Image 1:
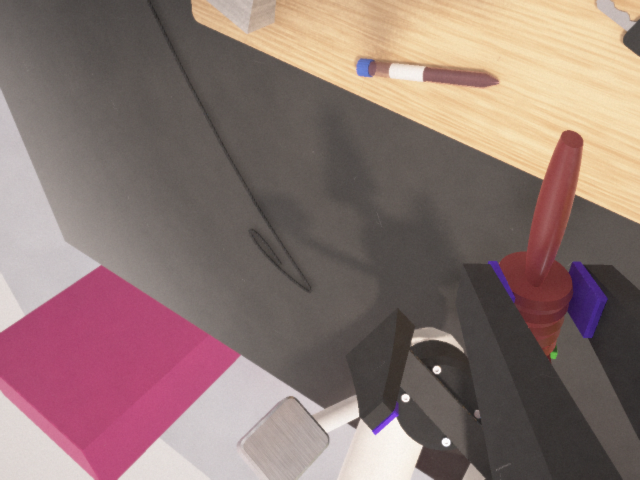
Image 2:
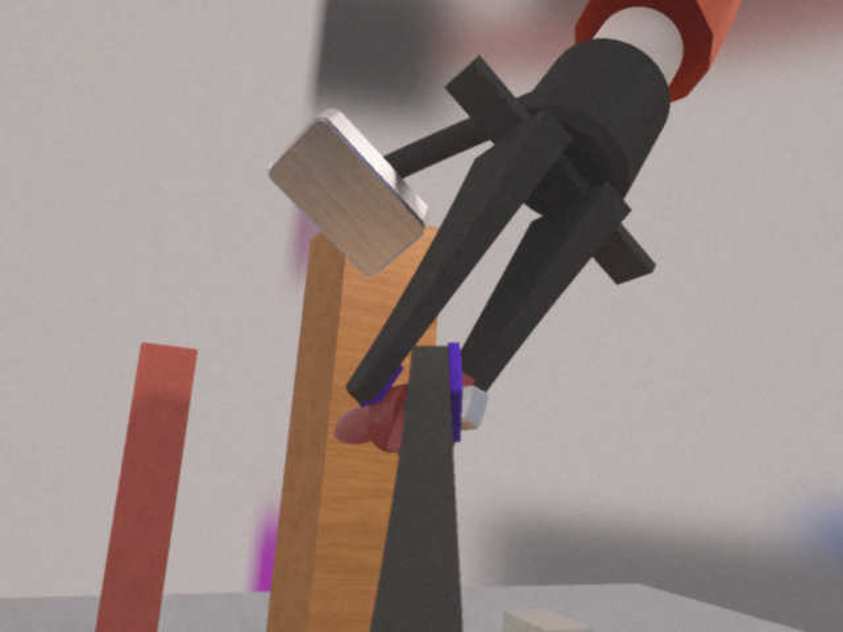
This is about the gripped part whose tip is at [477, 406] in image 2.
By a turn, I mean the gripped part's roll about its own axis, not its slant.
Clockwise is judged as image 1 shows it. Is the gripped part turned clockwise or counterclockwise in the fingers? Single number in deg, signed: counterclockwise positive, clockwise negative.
-15.5
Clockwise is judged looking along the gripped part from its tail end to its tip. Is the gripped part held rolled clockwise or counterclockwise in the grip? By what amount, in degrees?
Clockwise, 15.5°
